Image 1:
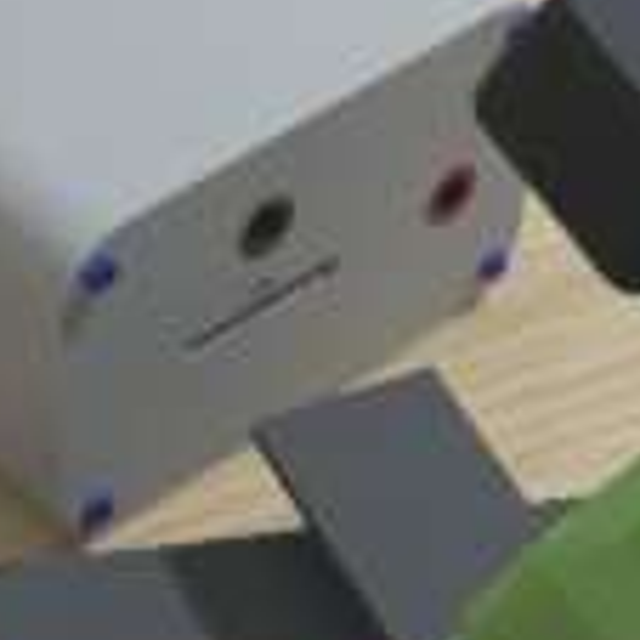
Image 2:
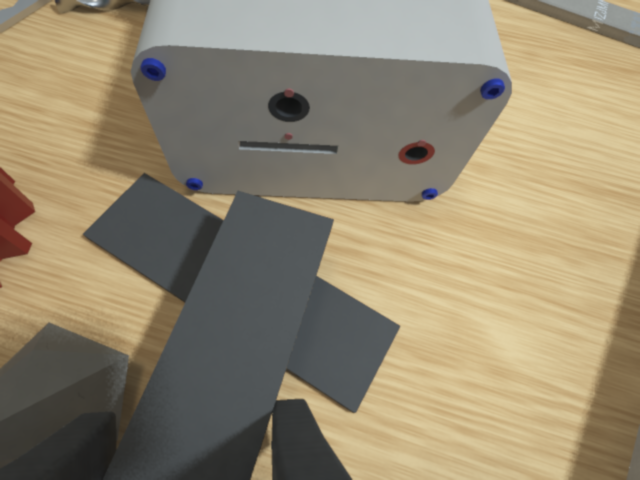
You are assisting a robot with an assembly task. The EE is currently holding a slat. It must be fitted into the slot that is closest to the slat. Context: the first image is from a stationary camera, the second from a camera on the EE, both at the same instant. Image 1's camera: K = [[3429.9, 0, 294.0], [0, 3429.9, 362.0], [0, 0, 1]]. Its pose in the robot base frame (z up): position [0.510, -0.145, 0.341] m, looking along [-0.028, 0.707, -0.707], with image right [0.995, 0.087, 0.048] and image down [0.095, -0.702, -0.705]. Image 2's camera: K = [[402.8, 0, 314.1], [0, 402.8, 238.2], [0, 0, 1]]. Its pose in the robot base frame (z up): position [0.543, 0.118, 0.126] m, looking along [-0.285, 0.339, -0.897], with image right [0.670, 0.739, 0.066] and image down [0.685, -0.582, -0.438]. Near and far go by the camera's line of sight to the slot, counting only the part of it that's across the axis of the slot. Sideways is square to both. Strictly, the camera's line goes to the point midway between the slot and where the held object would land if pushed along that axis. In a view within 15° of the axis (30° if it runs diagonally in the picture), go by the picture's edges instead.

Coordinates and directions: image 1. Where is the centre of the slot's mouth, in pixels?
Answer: [262, 308]
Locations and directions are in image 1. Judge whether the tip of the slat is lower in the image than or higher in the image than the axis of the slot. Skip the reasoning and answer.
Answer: Lower
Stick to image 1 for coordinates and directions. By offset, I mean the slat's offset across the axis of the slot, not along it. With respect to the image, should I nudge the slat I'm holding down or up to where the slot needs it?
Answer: up
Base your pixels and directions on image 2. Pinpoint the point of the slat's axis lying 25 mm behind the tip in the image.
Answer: [249, 300]
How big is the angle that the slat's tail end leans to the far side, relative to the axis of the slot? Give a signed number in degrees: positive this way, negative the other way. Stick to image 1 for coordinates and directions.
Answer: -10
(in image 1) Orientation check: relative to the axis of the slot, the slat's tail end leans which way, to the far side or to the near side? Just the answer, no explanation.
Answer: Near side
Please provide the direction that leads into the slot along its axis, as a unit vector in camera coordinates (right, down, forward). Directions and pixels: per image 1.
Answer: [-0.67, -0.55, 0.50]
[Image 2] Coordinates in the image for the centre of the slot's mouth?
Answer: [288, 147]
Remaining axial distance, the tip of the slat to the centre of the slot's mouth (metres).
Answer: 0.0150 m
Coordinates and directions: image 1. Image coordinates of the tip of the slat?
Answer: [341, 400]
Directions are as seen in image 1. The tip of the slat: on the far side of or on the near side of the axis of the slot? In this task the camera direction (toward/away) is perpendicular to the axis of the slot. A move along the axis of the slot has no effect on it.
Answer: Far side
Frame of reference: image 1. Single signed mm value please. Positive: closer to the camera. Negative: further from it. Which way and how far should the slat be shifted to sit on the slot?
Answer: 3.5
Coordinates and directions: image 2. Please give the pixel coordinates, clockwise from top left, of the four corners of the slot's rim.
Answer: [237, 140], [338, 145], [336, 153], [239, 149]
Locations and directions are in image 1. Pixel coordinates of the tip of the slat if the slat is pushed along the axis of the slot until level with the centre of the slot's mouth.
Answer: [259, 334]
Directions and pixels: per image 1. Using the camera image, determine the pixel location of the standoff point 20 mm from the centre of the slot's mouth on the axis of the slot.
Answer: [372, 397]
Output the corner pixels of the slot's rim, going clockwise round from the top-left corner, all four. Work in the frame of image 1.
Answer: [186, 345], [336, 255], [335, 274], [185, 364]
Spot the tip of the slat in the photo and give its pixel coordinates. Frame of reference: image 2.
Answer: [285, 207]
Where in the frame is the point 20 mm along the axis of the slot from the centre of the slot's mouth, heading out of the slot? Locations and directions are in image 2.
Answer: [285, 216]
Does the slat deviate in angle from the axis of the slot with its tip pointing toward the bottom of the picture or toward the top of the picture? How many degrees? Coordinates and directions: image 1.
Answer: 13° up
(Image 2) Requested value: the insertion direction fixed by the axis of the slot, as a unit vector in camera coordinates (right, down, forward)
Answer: [0.01, -0.90, 0.44]
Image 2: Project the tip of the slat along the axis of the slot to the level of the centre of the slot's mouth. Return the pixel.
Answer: [287, 158]
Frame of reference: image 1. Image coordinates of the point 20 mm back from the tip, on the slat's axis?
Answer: [415, 510]
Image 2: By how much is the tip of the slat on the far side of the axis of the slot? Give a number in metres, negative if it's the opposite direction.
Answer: +0.0044
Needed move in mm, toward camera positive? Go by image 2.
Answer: 4.4 mm
